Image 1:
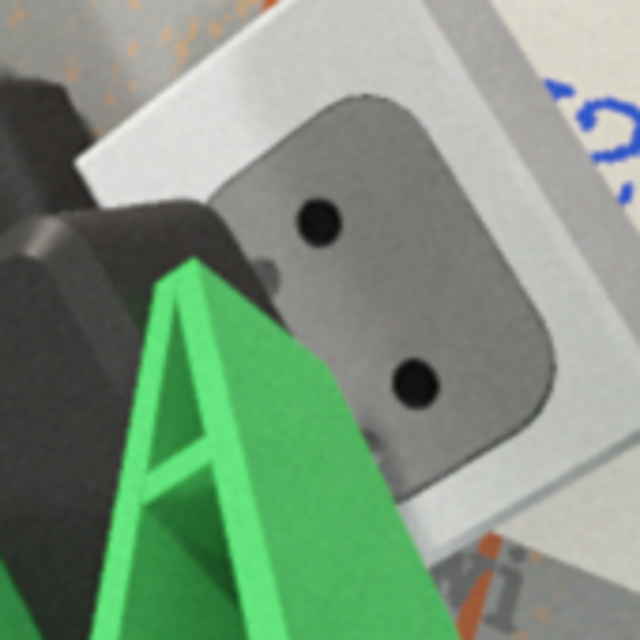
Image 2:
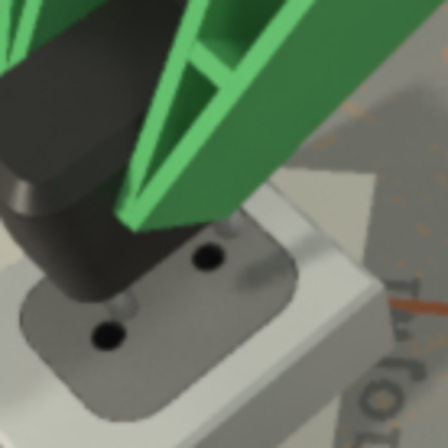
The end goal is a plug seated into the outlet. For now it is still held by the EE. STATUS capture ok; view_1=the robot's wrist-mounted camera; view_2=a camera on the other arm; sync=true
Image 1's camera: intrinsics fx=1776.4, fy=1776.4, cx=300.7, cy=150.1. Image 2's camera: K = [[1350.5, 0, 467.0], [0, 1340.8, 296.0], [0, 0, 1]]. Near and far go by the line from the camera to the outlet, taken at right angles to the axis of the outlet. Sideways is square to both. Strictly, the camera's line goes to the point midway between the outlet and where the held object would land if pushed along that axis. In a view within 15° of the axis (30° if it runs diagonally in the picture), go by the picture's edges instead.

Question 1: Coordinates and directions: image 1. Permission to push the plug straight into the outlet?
No. Move the plug 3.9 mm up in the image and 3.0 mm towards the camera. Then push it straight in.

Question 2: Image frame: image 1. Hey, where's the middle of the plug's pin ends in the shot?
(312, 362)

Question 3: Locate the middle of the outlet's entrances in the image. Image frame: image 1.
(366, 302)

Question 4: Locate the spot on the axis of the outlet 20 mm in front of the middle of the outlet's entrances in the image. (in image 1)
(275, 329)

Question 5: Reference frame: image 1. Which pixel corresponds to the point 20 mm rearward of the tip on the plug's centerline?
(211, 398)

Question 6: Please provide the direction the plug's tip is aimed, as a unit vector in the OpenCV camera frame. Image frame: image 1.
[0.44, -0.05, 0.89]

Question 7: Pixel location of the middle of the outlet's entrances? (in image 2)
(159, 295)

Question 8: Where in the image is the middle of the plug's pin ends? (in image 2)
(177, 268)

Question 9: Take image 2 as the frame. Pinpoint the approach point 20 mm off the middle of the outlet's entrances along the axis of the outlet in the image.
(125, 227)

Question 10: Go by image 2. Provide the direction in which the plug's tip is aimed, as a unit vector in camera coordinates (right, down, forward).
[0.03, 0.47, 0.88]

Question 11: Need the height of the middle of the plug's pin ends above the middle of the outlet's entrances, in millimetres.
9.4

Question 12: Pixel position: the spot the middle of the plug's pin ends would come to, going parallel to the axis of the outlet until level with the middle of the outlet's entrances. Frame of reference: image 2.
(191, 299)

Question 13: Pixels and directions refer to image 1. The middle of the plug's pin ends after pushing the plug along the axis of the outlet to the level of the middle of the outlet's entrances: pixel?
(353, 348)

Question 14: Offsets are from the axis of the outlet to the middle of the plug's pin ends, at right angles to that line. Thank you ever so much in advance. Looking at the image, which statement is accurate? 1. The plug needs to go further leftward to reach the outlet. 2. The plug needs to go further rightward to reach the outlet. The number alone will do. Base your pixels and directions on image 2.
1

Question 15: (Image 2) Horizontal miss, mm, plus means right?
4.1 mm
